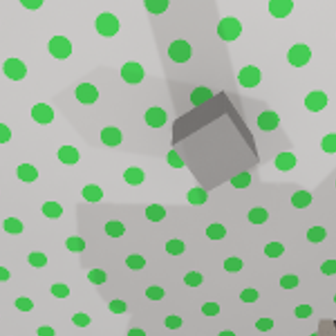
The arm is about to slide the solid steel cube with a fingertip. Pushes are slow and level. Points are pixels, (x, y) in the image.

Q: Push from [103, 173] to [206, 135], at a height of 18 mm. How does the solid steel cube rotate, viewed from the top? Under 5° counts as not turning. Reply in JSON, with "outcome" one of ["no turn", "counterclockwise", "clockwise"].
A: {"outcome": "clockwise"}
